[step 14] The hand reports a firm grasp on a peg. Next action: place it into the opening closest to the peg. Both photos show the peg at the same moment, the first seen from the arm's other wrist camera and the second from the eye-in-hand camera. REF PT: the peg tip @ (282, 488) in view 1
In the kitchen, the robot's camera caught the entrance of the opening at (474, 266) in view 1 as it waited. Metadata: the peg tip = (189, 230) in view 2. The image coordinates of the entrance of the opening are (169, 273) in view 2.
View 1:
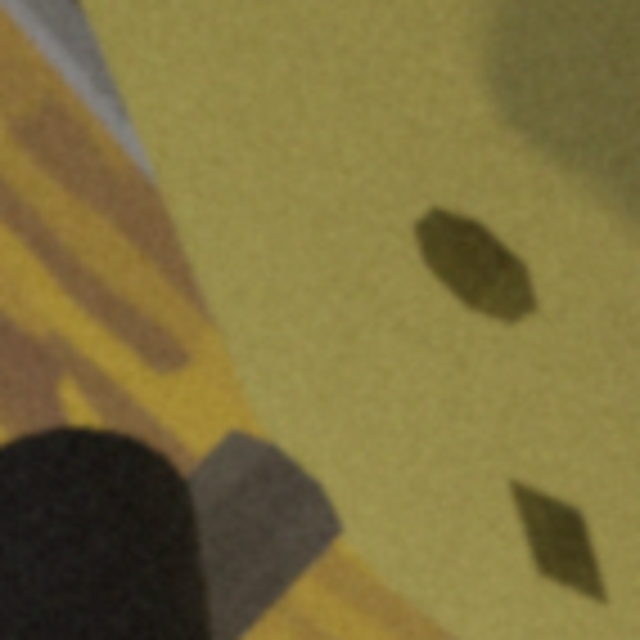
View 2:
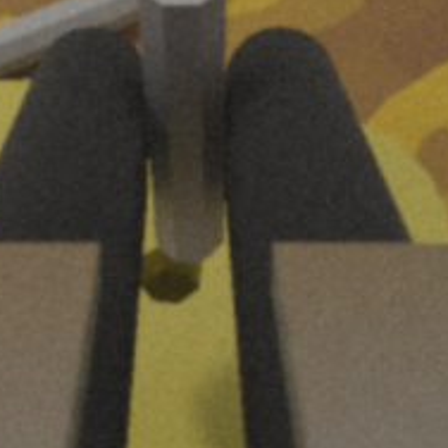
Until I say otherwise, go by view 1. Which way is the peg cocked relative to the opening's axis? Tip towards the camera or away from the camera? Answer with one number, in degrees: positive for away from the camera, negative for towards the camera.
0.0

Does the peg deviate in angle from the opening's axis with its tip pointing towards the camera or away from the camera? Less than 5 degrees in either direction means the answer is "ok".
ok

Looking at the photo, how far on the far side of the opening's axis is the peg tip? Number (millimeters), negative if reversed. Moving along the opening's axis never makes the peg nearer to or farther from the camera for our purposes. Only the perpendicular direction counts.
-5

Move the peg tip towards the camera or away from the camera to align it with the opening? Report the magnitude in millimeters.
away, 5 mm
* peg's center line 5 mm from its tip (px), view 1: (214, 557)
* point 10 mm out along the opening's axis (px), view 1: (352, 391)
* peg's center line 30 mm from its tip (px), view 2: (184, 67)
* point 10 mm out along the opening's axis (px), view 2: (167, 233)
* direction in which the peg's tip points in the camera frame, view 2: [0.02, 0.68, 0.74]
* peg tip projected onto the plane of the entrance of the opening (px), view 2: (192, 306)
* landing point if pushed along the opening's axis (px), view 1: (521, 243)
